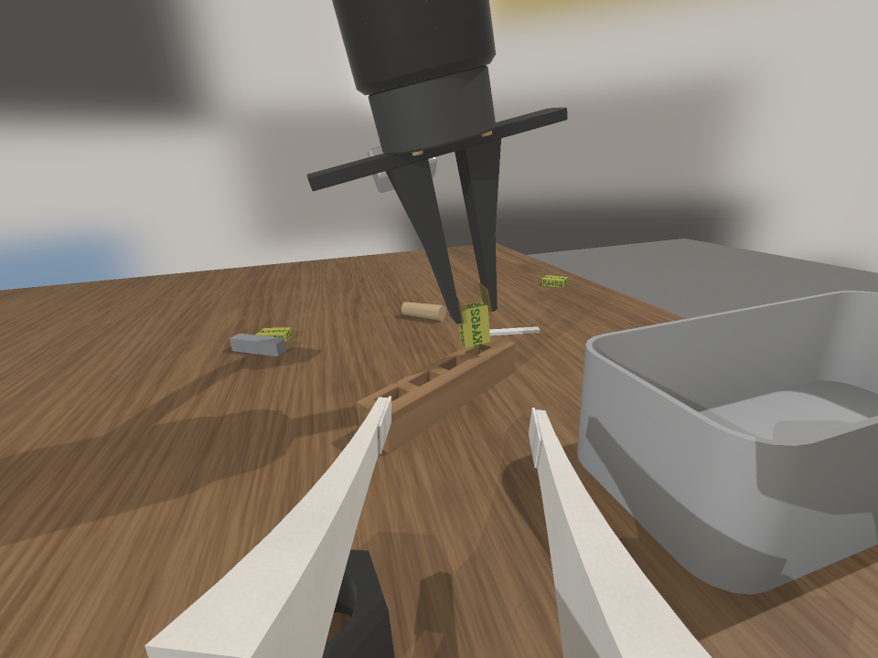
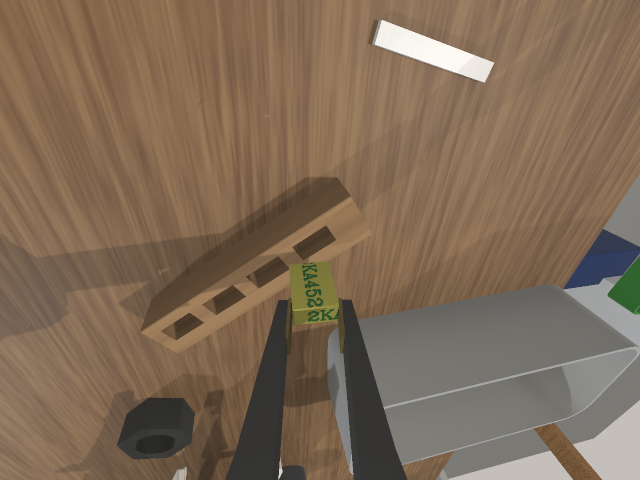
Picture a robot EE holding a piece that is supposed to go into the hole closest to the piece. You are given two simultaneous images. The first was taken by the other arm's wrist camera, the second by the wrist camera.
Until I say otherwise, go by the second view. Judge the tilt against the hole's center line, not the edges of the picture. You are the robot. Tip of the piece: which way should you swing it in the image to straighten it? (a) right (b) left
b

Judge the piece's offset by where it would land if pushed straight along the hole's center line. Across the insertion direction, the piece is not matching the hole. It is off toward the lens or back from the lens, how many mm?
Back from the lens, 6.2 mm.

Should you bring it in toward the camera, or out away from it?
In toward the camera

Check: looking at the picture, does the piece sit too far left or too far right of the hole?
Too far left

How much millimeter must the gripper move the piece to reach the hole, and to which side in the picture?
6.0 mm to the right

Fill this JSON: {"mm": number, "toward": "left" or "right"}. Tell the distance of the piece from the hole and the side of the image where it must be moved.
{"mm": 6.0, "toward": "right"}

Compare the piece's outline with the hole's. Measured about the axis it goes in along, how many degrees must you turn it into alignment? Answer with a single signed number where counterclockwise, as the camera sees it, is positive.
+30 degrees
